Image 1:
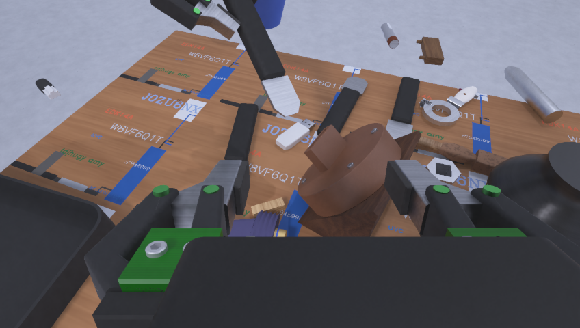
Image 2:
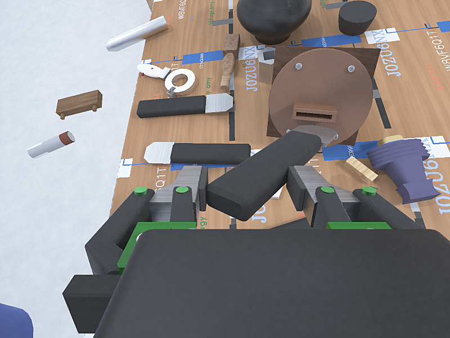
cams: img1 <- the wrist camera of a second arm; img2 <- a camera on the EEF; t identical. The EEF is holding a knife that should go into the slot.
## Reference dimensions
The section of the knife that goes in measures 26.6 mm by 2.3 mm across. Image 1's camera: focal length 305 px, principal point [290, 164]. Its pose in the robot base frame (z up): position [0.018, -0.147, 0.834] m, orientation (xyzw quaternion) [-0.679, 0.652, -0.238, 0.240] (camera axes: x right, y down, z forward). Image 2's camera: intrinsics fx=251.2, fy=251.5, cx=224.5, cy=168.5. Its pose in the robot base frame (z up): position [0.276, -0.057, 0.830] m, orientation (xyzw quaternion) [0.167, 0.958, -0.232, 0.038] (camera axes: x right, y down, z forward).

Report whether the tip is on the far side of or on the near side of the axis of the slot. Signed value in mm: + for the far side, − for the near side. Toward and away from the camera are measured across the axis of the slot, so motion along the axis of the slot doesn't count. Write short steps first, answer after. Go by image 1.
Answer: Image 1: tip at [291, 114], slot at [317, 138]
Image 2: tip at [321, 127], slot at [313, 115]
Let g be the gap along the axis, d the offset away from image 1's camera, and s the offset to the right in image 1
s ≈ -4.0 mm
In image 1 it looks 27.3 mm out along the axis: 0.98 g + 0.21 d = 27.3
In image 2 it looks 4.1 mm across the axis (right is positive): -0.84 d - 0.55 s = 4.1
Solving: g = 28.3 mm, d = -2.3 mm
=> -2.3
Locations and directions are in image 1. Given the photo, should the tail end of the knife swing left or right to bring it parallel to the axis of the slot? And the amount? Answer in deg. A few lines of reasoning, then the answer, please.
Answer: Tip at [291, 114]
50 mm back along its center line: [264, 57]
If it were straight, that would be at [248, 64]
The difference has a component of 16.8 px right
At about 1.31 px/mm, that's 16.8 / 1.31 = 12.8 mm
Its tail end leans asin(12.8 / 50) = 15° that way, so its tip points left
=> 15° left
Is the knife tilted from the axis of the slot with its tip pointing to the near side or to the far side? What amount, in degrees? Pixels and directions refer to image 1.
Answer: 16° to the near side
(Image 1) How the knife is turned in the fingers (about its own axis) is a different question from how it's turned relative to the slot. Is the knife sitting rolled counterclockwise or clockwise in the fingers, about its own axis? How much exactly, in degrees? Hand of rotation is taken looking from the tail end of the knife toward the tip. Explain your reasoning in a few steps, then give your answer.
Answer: Across its tip, its midline runs from [285, 116] to [297, 112]
Square in the fingers, that would run from [285, 117] to [297, 112]
So it's rolled about 1° counterclockwise
=> 1° counterclockwise
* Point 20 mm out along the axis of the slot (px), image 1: [302, 119]
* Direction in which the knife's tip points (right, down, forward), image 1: [0.42, 0.91, -0.03]
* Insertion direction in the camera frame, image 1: [0.65, 0.73, 0.21]
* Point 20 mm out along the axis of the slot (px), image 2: [314, 122]
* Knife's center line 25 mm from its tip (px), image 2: [308, 137]
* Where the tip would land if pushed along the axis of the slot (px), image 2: [319, 117]
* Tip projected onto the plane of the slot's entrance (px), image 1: [314, 141]
